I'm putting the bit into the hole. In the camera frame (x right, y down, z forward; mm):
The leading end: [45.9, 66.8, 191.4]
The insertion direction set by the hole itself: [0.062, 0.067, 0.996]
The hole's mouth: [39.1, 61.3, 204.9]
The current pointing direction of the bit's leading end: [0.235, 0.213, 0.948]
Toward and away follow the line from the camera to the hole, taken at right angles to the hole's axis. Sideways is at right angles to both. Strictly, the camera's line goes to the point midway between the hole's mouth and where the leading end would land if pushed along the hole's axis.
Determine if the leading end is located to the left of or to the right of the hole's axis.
Right
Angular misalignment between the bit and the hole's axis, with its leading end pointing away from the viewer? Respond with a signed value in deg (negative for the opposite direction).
12.6
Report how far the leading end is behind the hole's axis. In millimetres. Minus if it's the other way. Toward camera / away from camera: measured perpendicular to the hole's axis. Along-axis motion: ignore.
9.4
